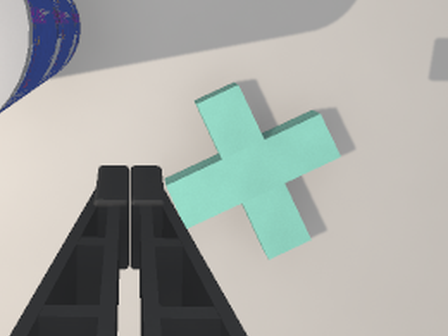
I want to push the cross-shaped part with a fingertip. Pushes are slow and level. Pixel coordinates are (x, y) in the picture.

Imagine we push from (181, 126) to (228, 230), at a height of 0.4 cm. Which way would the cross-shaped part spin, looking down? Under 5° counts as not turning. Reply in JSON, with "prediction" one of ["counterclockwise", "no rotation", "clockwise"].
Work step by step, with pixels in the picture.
In the picture, it goes mostly down.
The center of mass is at (250, 167).
The push's line passes left of the center of mass.
Pushing down, left of the center of mass, turns it counterclockwise.
Answer: {"prediction": "counterclockwise"}
